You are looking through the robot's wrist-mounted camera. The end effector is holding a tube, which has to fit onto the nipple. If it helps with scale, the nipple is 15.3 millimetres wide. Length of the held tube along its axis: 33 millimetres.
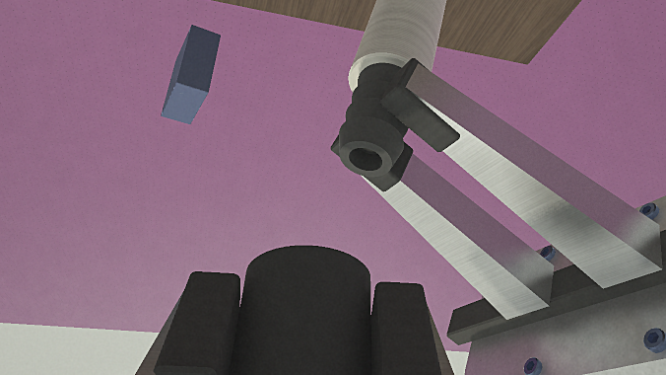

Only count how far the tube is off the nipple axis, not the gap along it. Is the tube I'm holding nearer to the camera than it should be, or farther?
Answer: It's nearer than it should be.

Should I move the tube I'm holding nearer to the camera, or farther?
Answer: I should move it farther.

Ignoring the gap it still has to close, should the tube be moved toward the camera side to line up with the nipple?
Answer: No

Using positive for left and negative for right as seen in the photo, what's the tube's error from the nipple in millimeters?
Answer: +3.8 mm

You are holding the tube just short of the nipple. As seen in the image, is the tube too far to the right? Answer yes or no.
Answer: No

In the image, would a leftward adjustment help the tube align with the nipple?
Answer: No

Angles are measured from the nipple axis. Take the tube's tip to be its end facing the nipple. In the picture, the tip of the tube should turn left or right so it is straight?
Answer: right

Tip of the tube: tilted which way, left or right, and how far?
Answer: 12.9° to the left

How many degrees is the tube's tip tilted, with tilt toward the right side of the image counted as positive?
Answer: -12.9°
